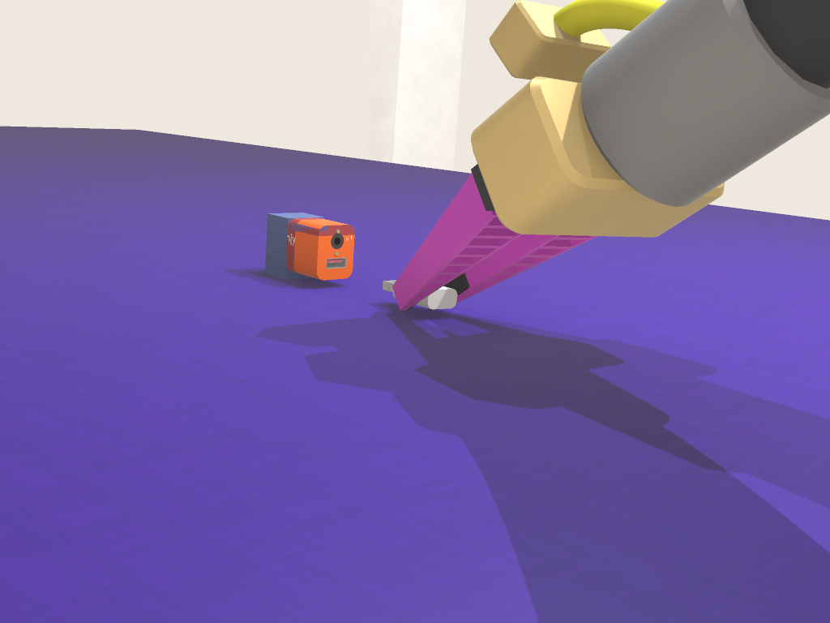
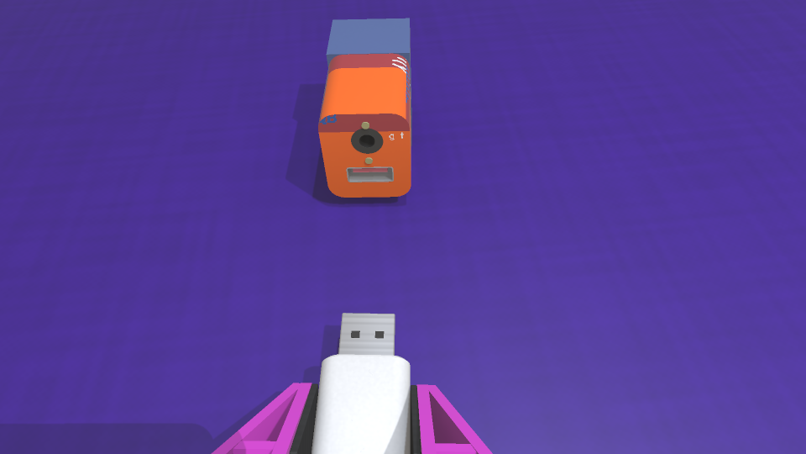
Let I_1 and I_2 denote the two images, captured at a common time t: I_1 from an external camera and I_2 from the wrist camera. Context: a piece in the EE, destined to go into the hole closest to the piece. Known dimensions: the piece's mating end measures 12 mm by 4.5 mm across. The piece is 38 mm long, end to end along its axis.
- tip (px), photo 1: (391, 284)
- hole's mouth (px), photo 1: (336, 263)
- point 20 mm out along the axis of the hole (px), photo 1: (359, 269)
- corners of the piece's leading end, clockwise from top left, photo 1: (382, 280), (401, 280), (400, 288), (381, 289)
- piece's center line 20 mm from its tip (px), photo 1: (417, 292)
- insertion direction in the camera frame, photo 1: [-0.65, -0.20, 0.73]
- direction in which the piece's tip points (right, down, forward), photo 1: [-0.65, -0.20, 0.73]
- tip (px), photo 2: (368, 318)
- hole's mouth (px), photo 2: (370, 174)
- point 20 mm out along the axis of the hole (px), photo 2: (366, 227)
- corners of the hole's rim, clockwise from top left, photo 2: (347, 168), (392, 167), (392, 180), (349, 181)
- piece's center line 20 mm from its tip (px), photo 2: (364, 400)
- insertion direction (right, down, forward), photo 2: [0.00, -0.74, 0.67]
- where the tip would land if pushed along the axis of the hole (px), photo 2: (376, 184)
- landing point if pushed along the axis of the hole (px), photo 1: (338, 269)
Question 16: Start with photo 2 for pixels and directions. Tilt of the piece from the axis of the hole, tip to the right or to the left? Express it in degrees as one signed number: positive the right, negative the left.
0
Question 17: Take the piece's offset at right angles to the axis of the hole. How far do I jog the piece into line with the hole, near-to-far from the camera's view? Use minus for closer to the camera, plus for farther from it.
-3.4 mm
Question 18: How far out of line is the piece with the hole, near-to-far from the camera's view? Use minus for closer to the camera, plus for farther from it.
+3.4 mm
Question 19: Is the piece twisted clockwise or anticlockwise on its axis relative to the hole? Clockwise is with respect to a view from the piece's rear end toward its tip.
clockwise
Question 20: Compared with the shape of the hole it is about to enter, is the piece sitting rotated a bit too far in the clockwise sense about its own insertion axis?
Yes
